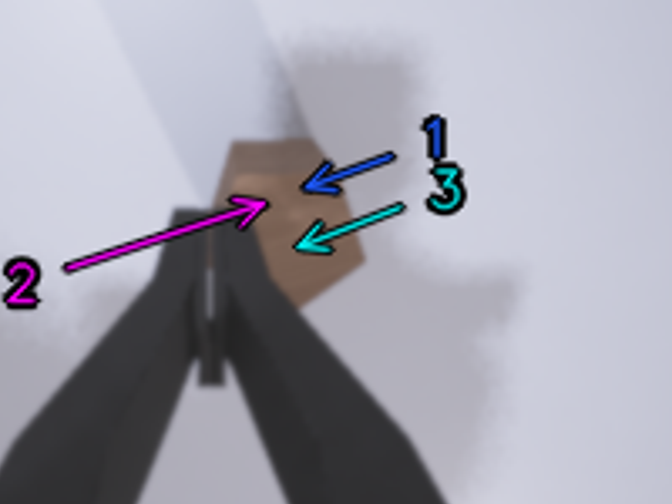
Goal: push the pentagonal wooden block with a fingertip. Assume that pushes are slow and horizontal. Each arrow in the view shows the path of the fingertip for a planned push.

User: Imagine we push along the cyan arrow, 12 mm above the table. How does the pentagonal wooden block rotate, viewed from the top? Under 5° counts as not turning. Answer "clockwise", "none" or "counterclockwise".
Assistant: clockwise
